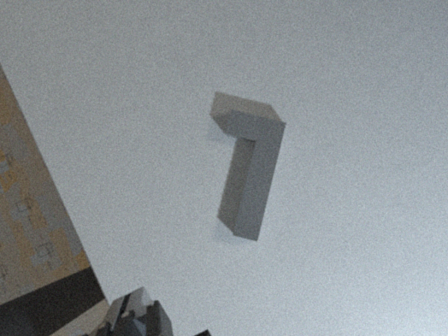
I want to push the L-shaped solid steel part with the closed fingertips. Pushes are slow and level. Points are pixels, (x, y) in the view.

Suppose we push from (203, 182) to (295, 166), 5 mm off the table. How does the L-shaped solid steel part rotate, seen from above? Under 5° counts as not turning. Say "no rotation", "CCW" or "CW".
CCW
